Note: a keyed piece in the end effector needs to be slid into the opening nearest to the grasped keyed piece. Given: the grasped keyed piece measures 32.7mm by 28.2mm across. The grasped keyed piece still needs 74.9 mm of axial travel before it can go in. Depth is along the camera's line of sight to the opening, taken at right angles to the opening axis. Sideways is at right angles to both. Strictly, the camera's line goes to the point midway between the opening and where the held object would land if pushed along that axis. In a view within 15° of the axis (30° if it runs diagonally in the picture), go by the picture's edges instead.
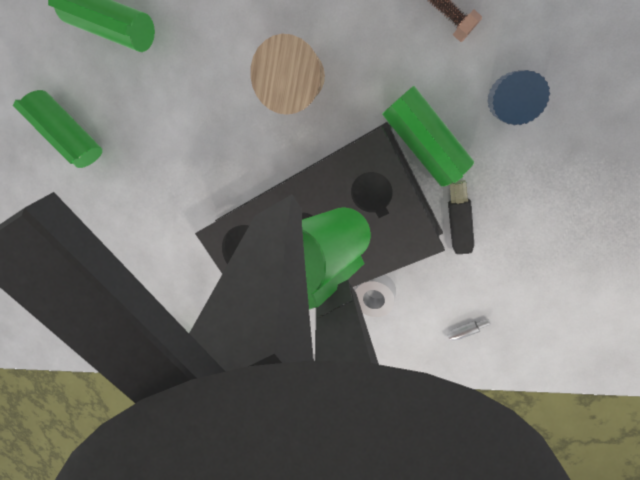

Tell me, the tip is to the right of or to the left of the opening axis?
left
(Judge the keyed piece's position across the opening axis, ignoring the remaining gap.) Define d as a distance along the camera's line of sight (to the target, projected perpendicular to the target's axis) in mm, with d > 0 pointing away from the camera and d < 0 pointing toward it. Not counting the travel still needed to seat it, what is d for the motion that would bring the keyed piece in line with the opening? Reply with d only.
-4
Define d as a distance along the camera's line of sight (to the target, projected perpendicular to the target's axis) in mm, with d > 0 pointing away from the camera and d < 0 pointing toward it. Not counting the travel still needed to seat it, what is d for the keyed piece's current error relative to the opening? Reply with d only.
4
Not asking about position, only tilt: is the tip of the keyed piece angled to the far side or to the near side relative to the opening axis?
far side
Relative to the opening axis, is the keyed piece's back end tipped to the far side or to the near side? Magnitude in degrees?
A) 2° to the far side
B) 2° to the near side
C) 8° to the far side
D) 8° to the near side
D
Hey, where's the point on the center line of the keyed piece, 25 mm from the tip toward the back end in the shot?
(329, 242)
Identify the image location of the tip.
(344, 233)
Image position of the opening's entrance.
(371, 192)
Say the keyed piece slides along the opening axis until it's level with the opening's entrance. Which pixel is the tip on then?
(365, 195)
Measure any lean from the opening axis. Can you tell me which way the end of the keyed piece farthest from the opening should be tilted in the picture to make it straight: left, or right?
Right
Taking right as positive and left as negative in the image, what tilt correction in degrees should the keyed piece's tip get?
-10°
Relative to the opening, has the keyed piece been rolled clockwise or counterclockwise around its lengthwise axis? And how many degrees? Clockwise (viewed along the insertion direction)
clockwise, 2°
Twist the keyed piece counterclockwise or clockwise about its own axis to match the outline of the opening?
counterclockwise
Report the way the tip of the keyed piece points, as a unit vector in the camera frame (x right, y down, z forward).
[0.36, -0.18, 0.92]
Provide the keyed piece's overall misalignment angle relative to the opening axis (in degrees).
13°
